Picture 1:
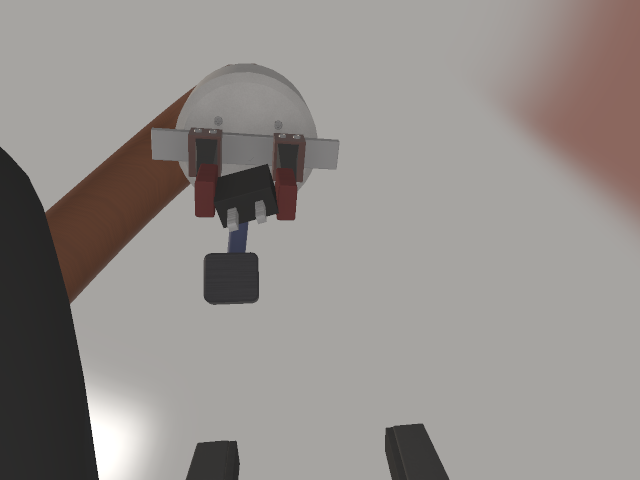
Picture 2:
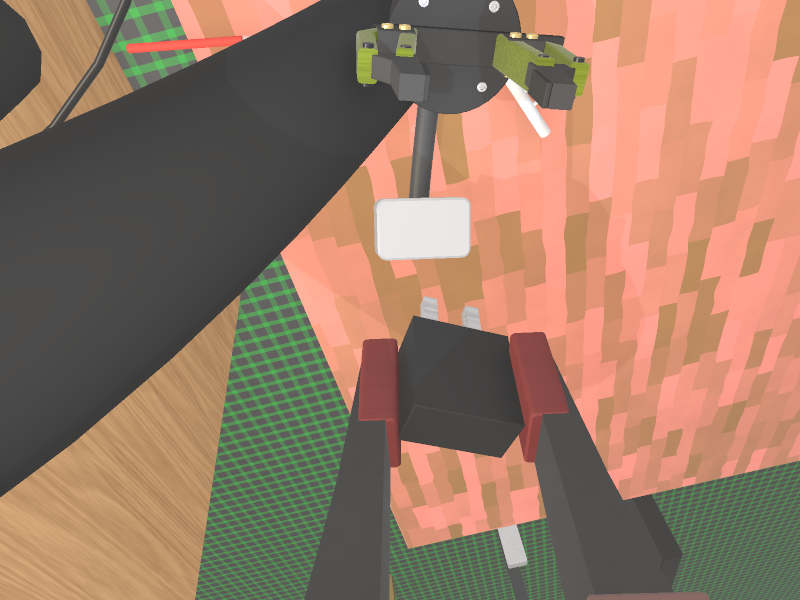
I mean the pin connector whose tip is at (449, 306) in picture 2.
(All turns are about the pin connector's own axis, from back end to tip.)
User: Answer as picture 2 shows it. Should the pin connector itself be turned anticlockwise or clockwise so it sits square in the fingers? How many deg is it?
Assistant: anticlockwise, 19°

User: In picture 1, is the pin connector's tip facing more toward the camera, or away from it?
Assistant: toward

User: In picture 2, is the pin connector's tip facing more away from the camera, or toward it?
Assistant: away

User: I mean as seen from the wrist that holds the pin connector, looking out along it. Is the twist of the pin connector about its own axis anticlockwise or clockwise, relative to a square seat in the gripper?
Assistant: clockwise
